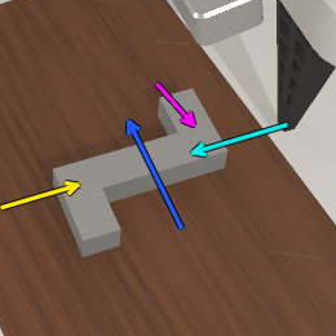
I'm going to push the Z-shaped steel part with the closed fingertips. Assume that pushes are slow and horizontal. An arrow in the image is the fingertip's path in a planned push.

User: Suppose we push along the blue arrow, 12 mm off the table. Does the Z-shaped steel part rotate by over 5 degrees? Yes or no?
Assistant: Yes
